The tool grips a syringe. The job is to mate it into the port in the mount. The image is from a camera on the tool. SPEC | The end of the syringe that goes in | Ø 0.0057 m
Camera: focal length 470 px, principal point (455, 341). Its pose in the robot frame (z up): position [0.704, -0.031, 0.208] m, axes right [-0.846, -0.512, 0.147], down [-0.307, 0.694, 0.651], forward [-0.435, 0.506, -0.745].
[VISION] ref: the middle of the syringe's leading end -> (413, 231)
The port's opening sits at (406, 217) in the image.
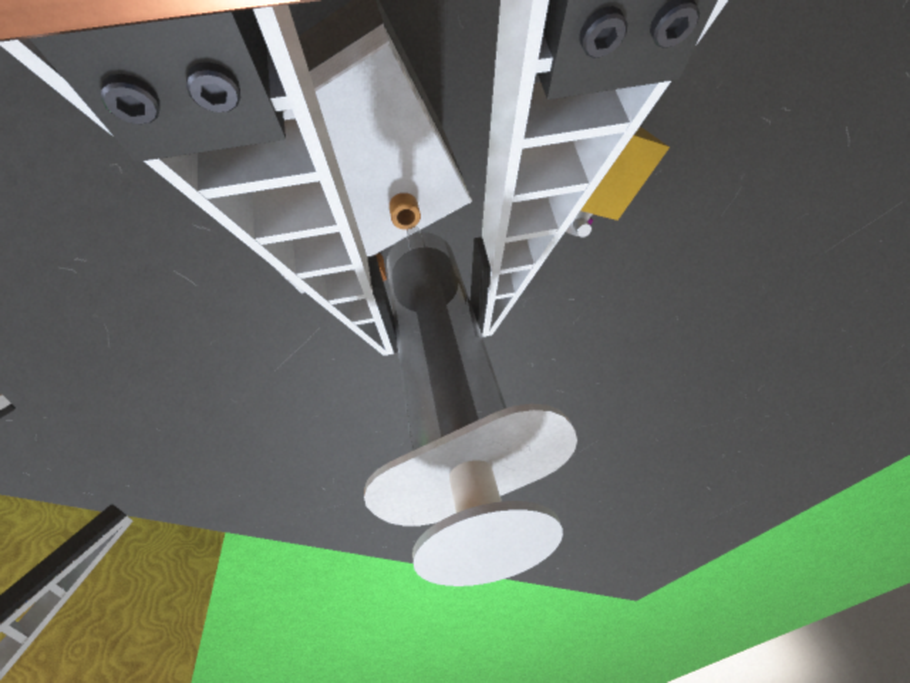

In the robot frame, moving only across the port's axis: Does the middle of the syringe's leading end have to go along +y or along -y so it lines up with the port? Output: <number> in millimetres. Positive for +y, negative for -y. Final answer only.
0.1
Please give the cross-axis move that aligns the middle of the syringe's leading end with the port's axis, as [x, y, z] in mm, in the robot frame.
[1.7, 0.1, 0.1]
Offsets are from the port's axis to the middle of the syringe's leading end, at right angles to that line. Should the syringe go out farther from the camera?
No
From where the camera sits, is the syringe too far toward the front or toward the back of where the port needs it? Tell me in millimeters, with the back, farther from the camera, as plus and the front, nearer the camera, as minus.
+1.0 mm
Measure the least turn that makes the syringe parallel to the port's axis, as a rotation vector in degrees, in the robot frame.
[-4, -3, 0]
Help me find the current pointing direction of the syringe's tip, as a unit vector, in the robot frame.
[0.03, 0.02, -1.00]
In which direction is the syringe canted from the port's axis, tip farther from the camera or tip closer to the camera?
farther
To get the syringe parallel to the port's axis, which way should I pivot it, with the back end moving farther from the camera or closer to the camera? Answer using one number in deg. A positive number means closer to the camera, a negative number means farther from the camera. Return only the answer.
-5.4
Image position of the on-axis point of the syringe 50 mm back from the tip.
(434, 322)
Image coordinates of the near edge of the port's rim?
(404, 209)
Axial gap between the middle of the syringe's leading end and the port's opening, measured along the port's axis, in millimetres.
8.1 mm
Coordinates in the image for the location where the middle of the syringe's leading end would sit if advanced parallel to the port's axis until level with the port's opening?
(410, 219)
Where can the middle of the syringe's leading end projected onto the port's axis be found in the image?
(408, 230)
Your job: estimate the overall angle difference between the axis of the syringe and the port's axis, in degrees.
5.4 deg
